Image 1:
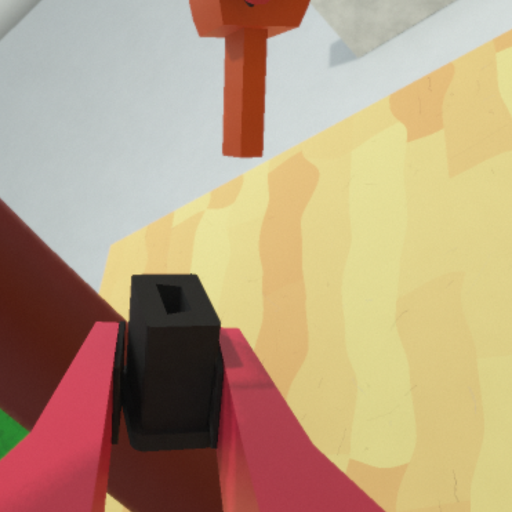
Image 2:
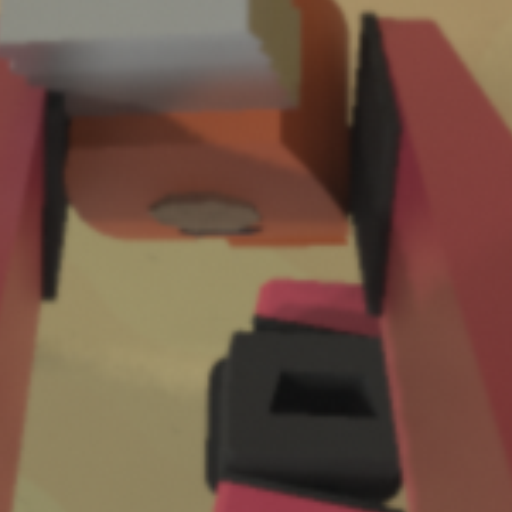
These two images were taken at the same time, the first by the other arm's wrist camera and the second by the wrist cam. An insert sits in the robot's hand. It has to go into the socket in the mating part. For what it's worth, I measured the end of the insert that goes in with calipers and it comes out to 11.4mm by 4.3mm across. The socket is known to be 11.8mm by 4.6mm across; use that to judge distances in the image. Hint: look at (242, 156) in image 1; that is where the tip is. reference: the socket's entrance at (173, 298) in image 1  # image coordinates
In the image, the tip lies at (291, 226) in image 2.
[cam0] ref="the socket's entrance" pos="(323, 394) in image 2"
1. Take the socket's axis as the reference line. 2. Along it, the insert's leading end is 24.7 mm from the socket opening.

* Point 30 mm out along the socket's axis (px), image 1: (188, 133)
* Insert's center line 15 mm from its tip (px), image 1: (245, 66)
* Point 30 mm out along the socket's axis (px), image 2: (356, 334)
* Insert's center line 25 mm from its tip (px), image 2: (237, 150)
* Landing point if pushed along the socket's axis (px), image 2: (272, 286)
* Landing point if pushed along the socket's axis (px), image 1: (226, 283)
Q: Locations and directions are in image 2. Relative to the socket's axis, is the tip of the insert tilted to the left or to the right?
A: Right
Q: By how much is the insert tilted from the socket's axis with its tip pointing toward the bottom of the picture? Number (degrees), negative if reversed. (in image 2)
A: -0.4
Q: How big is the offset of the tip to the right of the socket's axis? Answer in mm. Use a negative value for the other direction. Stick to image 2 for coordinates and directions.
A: -5
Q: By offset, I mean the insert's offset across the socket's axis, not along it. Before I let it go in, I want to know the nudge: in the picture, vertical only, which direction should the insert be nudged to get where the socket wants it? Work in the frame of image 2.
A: Down
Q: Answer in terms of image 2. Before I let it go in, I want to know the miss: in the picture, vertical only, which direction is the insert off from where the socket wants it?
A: Up
